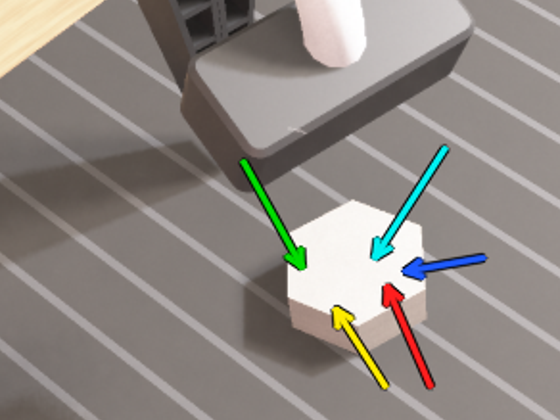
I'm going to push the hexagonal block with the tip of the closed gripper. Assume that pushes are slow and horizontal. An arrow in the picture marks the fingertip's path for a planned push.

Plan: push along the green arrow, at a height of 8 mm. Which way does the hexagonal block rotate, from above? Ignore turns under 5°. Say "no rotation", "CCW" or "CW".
CCW
